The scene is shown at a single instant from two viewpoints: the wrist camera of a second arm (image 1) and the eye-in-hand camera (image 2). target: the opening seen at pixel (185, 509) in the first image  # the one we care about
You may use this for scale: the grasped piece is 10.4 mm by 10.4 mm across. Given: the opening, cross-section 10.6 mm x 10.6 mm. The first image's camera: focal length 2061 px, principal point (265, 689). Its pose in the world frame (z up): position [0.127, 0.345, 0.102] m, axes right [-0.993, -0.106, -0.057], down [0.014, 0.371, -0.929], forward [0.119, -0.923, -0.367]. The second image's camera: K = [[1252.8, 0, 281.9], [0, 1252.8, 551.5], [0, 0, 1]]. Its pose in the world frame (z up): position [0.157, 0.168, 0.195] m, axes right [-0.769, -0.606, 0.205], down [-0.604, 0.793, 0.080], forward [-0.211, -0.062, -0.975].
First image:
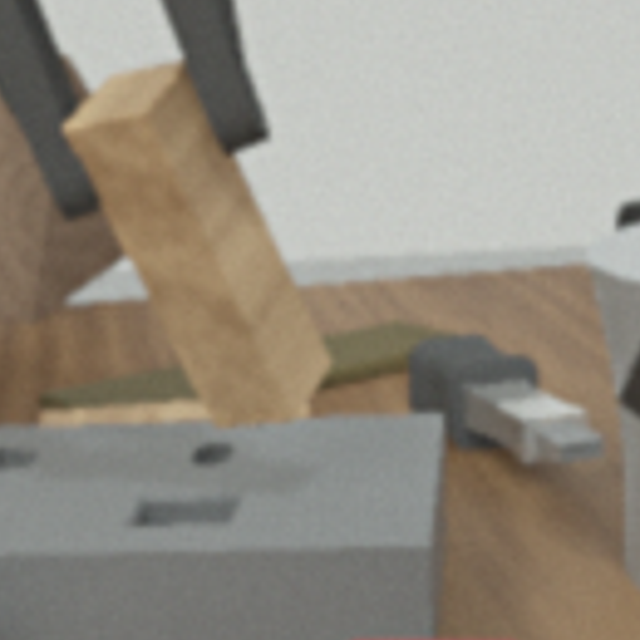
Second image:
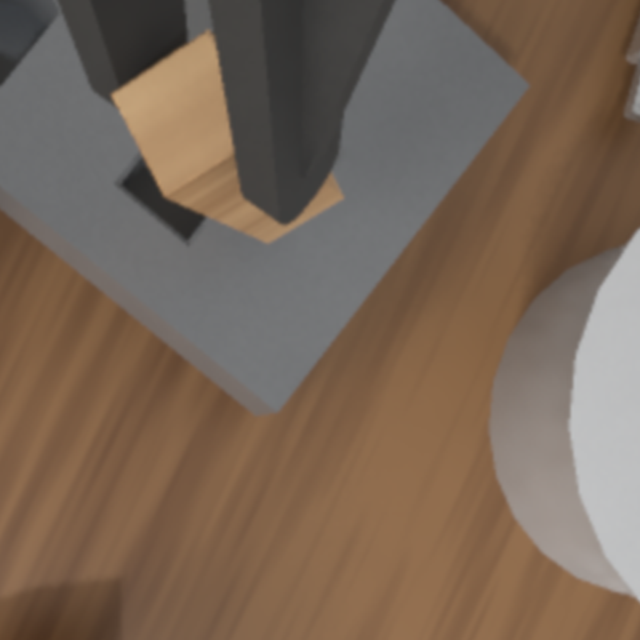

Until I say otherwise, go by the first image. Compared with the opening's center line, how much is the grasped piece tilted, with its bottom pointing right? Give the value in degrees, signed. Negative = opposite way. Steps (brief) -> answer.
Bottom at (274, 397)
30 mm back along its center line: (159, 161)
If it were straight, that would be at (258, 116)
The difference has a component of 101.1 px left
At about 9.7 px/mm, that's 101.1 / 9.7 = 10.4 mm
Its back end leans asin(10.4 / 30) = 20° that way, so its bottom points right
So: +20
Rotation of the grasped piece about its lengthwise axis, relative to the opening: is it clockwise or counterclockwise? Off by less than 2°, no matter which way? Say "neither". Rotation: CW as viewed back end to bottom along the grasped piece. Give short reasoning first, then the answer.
Across its bottom, its midline runs from (235, 401) to (314, 393)
Matched to the opening, that would run from (231, 412) to (318, 382)
So it's rolled about 23° clockwise
So: Clockwise
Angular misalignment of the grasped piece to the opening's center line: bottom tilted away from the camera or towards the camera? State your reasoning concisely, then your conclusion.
If it were straight, the grasped piece would be seen about 77° from end-on
It's seen about 62° from end-on
Its back end leans 77 - 62 = 15° towards the camera, so its bottom points away from the camera
So: Away
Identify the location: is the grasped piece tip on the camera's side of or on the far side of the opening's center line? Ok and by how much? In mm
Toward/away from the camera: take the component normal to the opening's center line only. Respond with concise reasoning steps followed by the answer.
The first image: bottom at (274, 397), opening at (185, 509)
The second image: bottom at (286, 181), opening at (181, 178)
Let g be the gap along the axis, d the offset away from the first image's camera, and s the offset to the right in the first image
s ≈ 10.5 mm
In the first image it looks 11.5 mm out along the axis: 0.96 g + 0.28 d - 0.01 s = 11.5
In the second image it looks 6.3 mm out along the axis: 0.24 g + 0.97 d + 0.01 s = 6.3
Solving: g = 11.0 mm, d = 3.7 mm
So: 3.7 mm to the far side
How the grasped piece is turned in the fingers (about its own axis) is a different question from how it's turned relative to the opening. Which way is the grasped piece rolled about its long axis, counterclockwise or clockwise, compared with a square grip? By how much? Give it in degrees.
26° clockwise
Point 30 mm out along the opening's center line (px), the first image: (165, 234)
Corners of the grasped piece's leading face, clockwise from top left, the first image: (254, 373), (332, 364), (295, 422), (216, 430)
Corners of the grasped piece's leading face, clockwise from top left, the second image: (228, 165), (303, 118), (345, 198), (268, 243)
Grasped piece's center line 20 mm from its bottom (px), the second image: (240, 150)
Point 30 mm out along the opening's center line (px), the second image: (218, 115)
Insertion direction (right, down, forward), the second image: [-0.21, -0.08, 0.98]
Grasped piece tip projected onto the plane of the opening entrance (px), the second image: (267, 200)
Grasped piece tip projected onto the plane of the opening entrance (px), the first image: (279, 494)
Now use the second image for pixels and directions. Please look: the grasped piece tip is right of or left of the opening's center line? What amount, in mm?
10.9 mm right
